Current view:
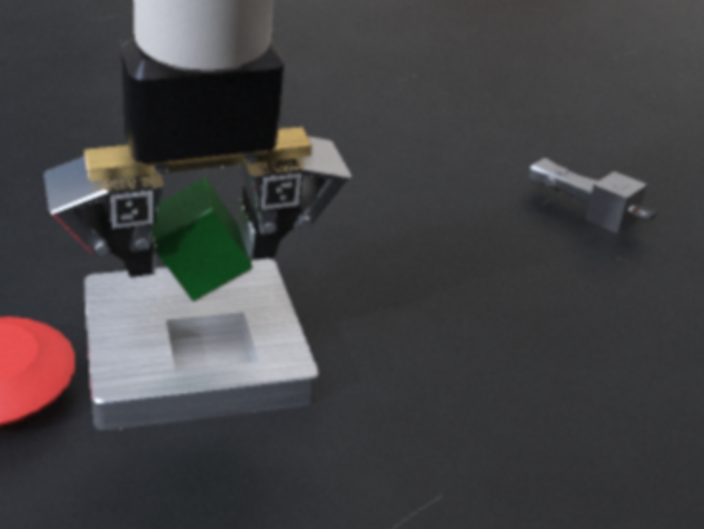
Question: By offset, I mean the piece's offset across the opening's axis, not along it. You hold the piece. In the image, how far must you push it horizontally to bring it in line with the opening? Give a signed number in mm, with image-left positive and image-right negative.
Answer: +3.6 mm
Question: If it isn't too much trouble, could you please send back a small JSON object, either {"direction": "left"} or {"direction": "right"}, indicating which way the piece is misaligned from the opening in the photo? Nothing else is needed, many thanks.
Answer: {"direction": "right"}
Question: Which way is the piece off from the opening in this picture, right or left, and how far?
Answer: Right, 3.6 mm
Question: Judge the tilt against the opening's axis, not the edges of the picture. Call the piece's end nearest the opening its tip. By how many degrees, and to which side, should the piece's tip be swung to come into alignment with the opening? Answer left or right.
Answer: 31 degrees, left
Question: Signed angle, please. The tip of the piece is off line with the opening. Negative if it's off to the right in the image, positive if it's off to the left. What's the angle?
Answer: -31°
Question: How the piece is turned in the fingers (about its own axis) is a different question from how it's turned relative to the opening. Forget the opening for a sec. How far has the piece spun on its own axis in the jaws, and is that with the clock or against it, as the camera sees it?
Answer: 8 degrees with the clock
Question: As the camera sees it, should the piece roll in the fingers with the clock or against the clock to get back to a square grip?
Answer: against the clock
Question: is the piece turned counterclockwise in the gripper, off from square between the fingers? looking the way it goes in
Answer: no
